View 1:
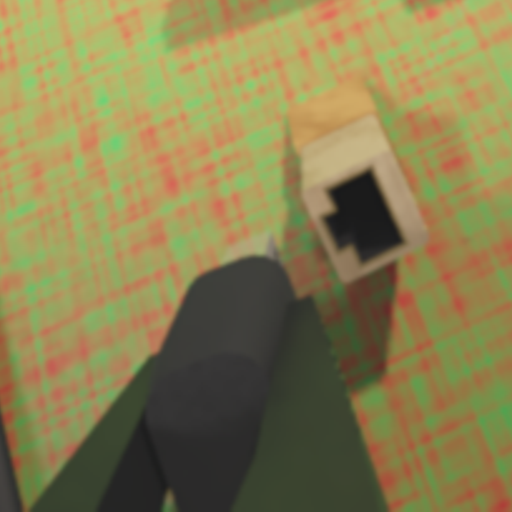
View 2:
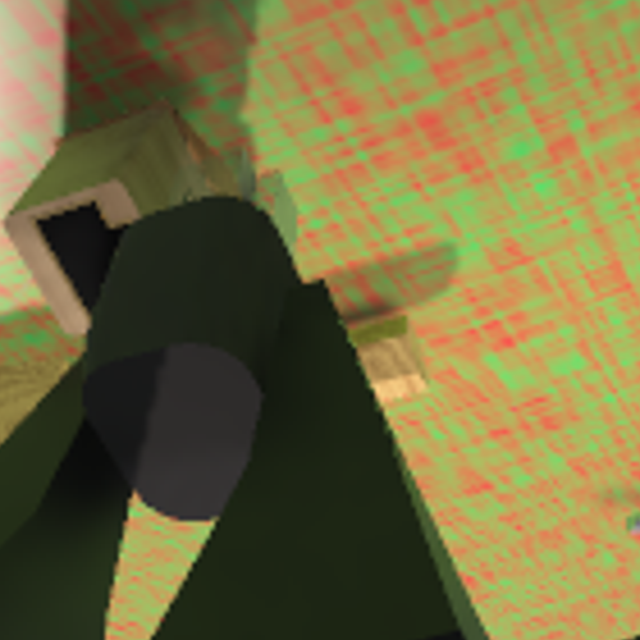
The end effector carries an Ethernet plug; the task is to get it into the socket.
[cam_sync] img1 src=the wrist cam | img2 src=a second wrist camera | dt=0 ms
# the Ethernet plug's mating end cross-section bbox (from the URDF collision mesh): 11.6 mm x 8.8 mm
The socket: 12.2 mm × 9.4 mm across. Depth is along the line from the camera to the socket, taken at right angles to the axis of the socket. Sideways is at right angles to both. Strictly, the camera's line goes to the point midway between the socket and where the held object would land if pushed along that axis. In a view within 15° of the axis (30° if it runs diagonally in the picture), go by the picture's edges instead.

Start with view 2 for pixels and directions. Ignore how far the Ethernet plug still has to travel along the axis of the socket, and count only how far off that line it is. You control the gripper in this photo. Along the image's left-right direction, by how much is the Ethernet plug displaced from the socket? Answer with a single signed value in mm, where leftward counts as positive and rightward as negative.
-10.2 mm
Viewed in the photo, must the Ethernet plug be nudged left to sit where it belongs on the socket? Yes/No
Yes
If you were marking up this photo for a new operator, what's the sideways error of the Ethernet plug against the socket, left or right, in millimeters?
Right, 10.2 mm
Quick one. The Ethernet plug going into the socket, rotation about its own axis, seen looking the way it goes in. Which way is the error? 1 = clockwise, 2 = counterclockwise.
1
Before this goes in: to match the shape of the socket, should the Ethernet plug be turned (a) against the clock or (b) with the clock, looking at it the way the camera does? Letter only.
a
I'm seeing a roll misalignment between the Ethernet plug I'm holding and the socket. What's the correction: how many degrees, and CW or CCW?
4° CCW
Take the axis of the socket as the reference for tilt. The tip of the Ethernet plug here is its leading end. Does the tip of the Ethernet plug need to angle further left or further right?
Further right
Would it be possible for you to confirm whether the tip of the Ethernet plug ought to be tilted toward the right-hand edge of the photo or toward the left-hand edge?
It ought to be tilted toward the right-hand edge.
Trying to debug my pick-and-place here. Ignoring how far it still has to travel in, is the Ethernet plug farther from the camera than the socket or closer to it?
Closer
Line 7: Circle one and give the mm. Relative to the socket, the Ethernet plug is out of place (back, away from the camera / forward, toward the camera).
Forward, toward the camera, 13.5 mm
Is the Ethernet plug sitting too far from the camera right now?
No
